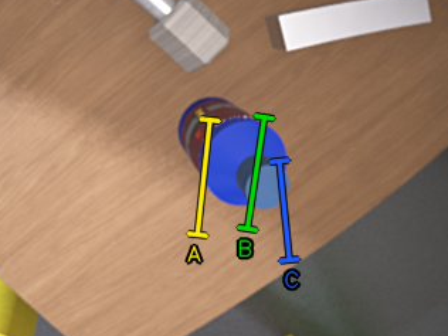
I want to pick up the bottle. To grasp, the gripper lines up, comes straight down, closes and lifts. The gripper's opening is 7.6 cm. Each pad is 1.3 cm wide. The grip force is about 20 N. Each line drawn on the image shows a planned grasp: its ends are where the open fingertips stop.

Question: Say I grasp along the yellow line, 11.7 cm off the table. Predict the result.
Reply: The fingers miss it, and close on air.
